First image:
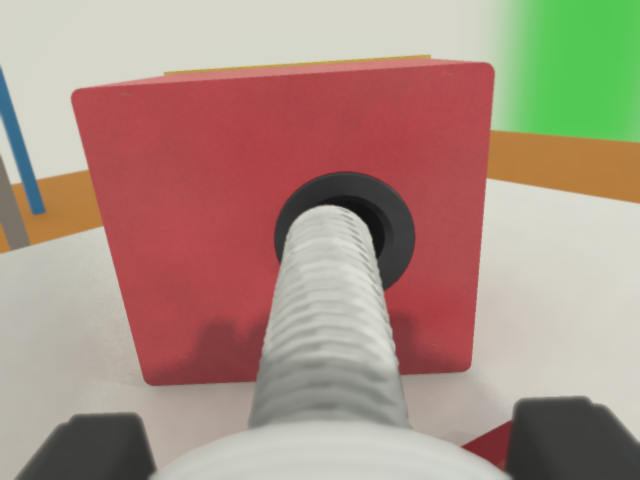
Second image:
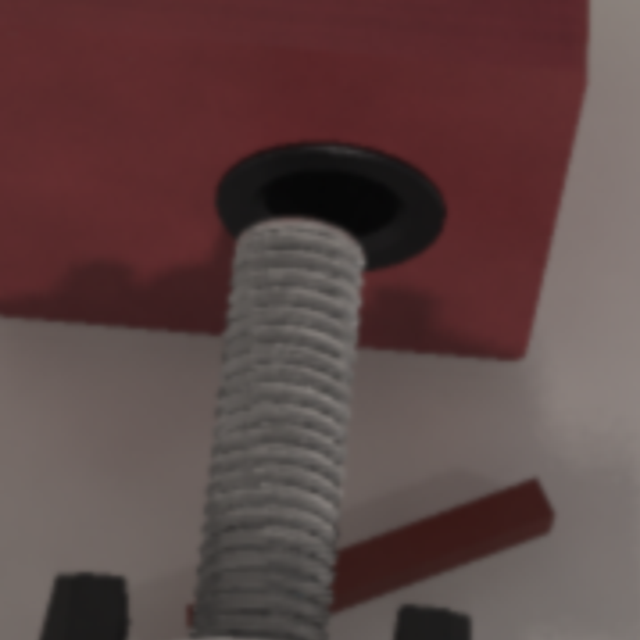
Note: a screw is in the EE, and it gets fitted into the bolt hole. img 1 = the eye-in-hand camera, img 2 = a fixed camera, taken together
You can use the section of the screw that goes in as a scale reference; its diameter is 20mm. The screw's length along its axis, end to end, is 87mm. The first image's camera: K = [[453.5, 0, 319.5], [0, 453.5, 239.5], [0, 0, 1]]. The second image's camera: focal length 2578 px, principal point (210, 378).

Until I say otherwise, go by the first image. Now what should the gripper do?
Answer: Move the screw 3.9 mm right and 3.8 mm to the far side. Then guide it straight in.
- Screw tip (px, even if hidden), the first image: (328, 243)
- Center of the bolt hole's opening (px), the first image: (344, 242)
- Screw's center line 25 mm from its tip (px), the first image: (328, 302)
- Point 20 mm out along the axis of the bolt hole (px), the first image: (348, 279)
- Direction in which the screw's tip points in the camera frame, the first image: [0.01, -0.41, 0.91]
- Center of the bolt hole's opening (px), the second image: (329, 214)
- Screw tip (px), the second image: (300, 249)
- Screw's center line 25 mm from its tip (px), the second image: (284, 396)
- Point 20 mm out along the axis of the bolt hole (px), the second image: (319, 326)
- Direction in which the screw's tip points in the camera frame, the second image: [0.11, -0.88, 0.45]
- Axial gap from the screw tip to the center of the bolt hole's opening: 9.1 mm
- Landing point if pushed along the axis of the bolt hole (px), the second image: (304, 199)
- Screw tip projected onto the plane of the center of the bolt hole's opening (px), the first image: (328, 229)
